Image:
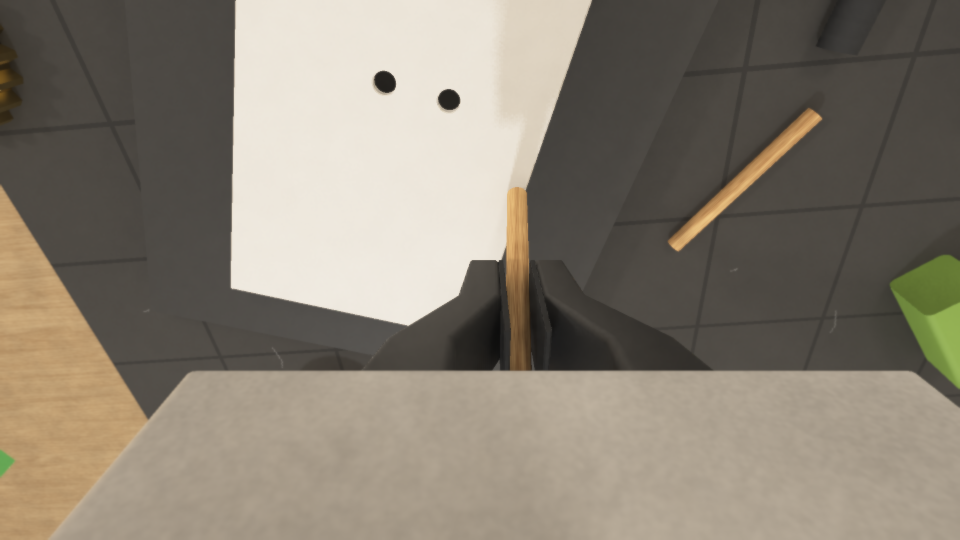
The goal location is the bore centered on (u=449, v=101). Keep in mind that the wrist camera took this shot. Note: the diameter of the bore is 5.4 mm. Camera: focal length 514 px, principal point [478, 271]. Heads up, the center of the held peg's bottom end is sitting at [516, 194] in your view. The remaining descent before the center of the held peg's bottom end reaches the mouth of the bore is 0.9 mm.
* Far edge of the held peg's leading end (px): [516, 202]
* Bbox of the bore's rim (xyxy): [437, 89, 460, 112]
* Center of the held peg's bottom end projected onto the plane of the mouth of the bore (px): [516, 193]
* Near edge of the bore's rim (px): [448, 89]
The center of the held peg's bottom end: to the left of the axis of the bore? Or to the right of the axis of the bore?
Right
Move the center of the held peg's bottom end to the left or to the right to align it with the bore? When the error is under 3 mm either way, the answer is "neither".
Left
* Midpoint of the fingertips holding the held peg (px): [515, 292]
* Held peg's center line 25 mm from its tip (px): [517, 267]
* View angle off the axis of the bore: 14.6°
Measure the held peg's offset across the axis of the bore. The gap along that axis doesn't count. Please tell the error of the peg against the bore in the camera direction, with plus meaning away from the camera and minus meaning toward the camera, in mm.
+24.0 mm
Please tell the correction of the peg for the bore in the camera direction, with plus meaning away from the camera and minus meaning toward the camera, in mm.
-24.0 mm
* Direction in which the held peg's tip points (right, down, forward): [0.04, -0.75, 0.65]
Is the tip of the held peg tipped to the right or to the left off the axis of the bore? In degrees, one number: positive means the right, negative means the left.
3.1
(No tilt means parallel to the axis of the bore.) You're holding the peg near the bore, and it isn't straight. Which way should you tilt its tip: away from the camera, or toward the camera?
away
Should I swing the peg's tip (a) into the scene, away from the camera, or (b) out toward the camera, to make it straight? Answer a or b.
a
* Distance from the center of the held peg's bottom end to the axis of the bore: 28.8 mm
